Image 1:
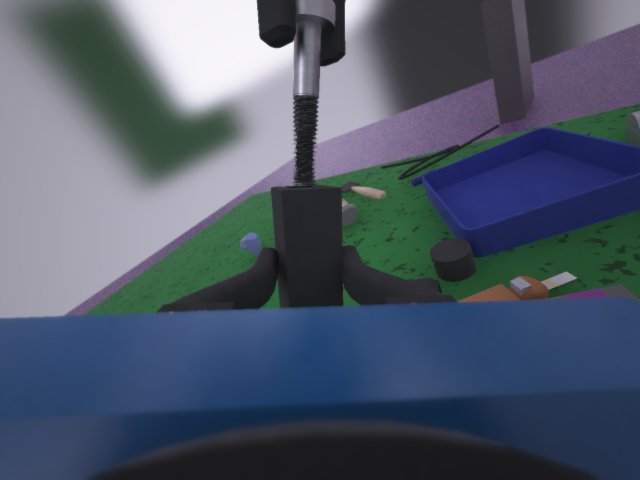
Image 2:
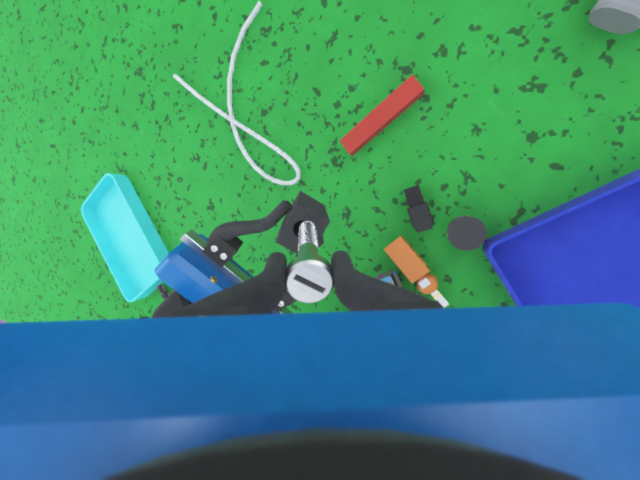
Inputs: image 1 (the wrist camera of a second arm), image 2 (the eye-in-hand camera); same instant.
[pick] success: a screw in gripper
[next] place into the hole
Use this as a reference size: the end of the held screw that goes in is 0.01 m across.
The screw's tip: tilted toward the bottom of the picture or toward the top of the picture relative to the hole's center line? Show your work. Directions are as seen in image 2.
Tip at (307,228)
50 mm back along its center line: (309,270)
If it were straight, that would be at (307,260)
The difference has a component of 10.2 px toward the bottom of the picture
At about 2.26 px/mm, that's 10.2 / 2.26 = 4.5 mm
Its back end leans asin(4.5 / 50) = 5° that way, so its tip points toward the top of the picture
Answer: Up
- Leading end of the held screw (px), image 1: (304,184)
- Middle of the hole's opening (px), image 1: (299,186)
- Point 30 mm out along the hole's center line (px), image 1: (295,104)
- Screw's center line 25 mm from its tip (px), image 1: (305,117)
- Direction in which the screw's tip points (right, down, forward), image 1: [-0.04, 0.96, 0.29]
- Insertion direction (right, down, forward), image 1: [0.03, 0.97, 0.24]
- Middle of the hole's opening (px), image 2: (302,229)
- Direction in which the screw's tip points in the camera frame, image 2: [-0.06, -0.38, 0.92]
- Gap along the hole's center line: 1.0 mm
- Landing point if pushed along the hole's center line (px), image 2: (307,228)
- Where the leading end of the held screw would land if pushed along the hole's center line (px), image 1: (304,186)
